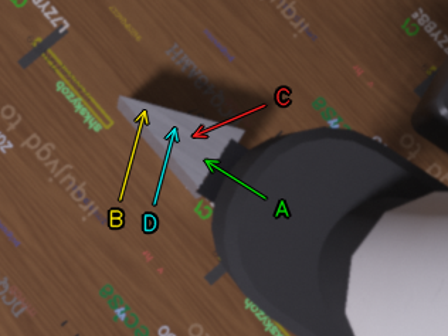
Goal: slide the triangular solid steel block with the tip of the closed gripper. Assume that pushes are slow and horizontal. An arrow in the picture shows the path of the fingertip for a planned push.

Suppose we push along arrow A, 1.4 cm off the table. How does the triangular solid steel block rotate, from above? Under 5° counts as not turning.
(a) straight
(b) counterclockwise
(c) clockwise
a
